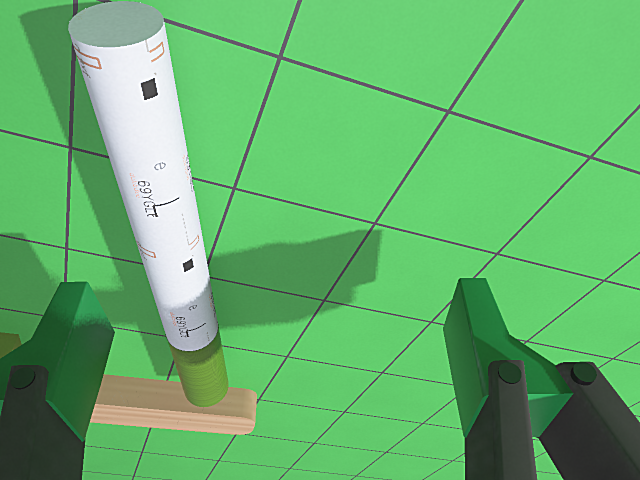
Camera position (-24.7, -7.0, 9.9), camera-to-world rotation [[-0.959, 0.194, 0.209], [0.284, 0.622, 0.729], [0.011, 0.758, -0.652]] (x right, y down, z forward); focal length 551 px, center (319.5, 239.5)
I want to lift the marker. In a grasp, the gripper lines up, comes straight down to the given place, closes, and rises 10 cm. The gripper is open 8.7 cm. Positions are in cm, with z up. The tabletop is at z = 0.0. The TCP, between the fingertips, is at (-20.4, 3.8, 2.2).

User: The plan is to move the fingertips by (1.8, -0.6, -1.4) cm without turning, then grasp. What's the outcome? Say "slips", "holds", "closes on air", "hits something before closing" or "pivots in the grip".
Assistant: holds
